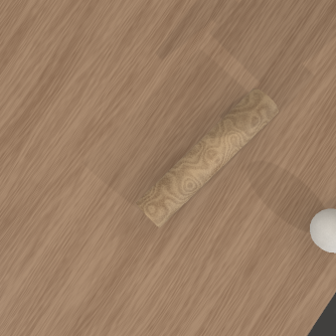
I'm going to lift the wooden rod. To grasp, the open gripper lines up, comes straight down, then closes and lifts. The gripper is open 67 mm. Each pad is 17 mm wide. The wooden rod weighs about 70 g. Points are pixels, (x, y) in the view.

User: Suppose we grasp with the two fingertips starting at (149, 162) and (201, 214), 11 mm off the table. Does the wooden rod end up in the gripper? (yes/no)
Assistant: yes
